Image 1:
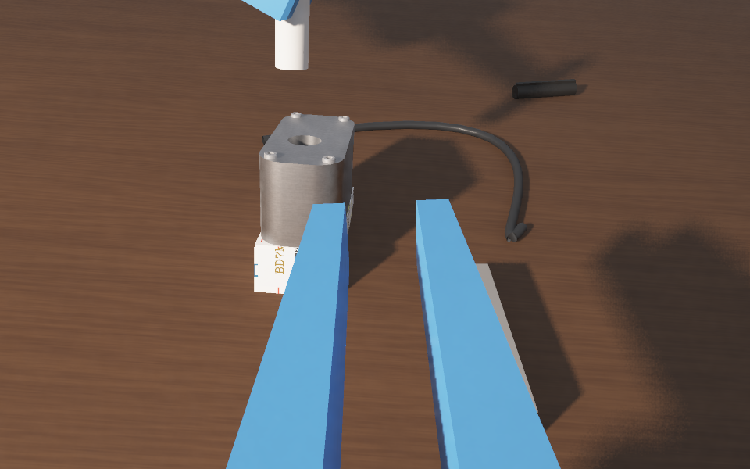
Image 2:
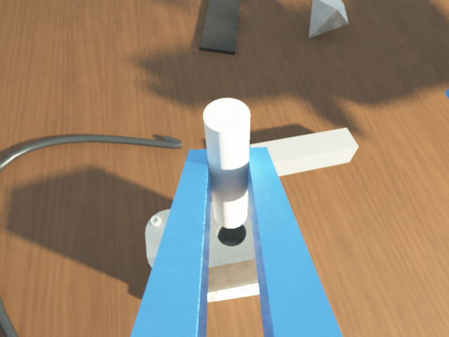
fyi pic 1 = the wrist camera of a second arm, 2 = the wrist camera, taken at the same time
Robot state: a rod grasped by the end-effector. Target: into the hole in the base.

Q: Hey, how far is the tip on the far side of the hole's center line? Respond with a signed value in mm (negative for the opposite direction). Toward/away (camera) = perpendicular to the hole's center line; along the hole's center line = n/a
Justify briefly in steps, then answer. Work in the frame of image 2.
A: Image 2: tip at (230,213), hole at (231,232)
Image 1: tip at (291,66), hole at (304,140)
Let g be the gap along the axis, d the offset away from image 2's camera, and s the offset to the right in image 2
s ≈ -0.1 mm
In image 2 it looks 7.7 mm out along the axis: 0.43 g + 0.9 d = 7.7
In image 1 it looks 29.1 mm out along the axis: 0.95 g - 0.09 d - 0.29 s = 29.1
Solving: g = 30.1 mm, d = -5.8 mm
Answer: -5.8
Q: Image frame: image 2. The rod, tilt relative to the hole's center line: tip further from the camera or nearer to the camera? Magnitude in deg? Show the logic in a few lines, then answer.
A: If it were straight, the rod would be seen about 29° from end-on
It's seen about 29° from end-on
Its tail end leans 29 - 29 = 0°
Answer: 0°
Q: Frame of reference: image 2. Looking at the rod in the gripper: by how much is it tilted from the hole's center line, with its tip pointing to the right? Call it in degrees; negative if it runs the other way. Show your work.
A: Tip at (230,213)
50 mm back along its center line: (227,132)
If it were straight, that would be at (227,133)
The difference has a component of 0.1 px to the left
At about 3.31 px/mm, that's 0.1 / 3.31 = 0.0 mm
Its tail end leans asin(0.0 / 50) = 0° that way
Answer: 0
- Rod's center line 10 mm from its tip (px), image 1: (291,41)
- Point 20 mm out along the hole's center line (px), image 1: (305,93)
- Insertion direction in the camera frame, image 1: [-0.06, 0.90, 0.43]
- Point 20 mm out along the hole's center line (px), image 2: (230,212)
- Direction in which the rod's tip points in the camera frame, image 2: [0.03, 0.58, 0.81]
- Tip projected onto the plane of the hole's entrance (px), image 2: (231,244)
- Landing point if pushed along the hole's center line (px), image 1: (291,138)
